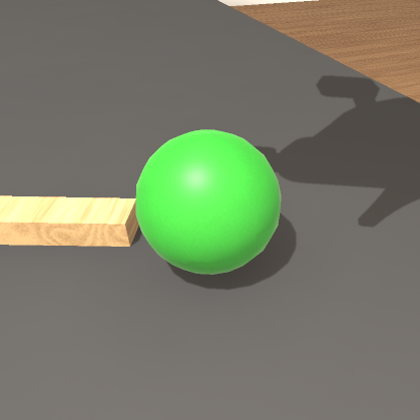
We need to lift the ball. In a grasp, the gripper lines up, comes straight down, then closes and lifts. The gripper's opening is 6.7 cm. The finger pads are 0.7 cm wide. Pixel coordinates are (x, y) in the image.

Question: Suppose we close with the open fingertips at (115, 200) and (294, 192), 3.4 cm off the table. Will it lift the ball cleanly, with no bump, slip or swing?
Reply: Yes
